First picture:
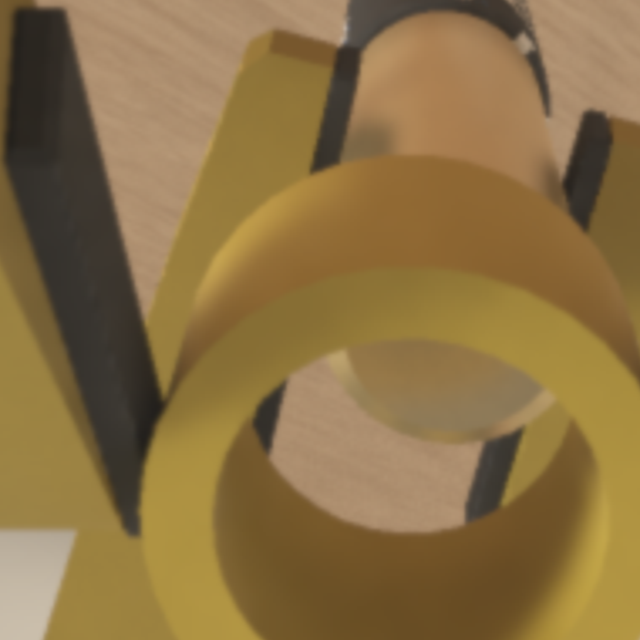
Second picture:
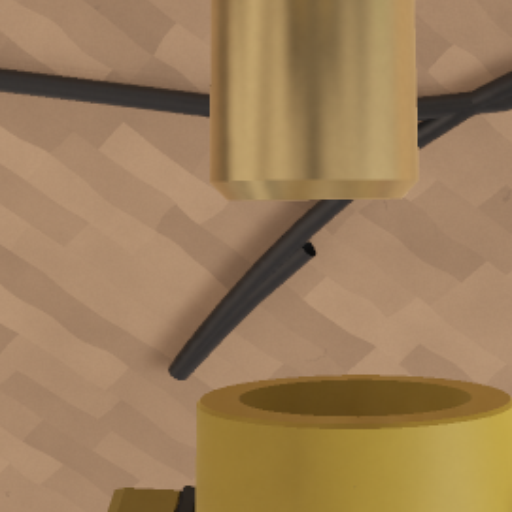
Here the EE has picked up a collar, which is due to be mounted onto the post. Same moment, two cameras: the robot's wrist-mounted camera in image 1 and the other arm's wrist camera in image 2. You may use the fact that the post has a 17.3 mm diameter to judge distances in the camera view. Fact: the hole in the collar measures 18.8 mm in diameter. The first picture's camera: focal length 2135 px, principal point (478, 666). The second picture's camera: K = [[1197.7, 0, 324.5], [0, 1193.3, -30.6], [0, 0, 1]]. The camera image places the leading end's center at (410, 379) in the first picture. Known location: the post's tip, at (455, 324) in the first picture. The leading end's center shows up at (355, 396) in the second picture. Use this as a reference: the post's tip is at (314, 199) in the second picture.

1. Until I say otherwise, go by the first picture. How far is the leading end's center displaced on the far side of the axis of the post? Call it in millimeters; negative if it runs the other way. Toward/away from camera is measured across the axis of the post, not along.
-2.0
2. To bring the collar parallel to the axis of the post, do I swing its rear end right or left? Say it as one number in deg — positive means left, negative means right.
0.0
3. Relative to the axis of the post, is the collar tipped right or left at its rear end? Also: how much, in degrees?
0.0°
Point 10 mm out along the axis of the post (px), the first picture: (458, 377)
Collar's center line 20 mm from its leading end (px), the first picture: (410, 520)
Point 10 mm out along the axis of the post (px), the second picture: (315, 325)
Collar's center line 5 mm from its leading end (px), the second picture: (355, 461)
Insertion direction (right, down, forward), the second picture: [-0.01, -0.98, 0.19]
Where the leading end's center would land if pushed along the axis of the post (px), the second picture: (352, 199)
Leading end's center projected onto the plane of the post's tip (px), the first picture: (410, 295)
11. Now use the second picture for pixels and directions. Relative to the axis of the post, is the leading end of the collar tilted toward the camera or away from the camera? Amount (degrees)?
0.0°
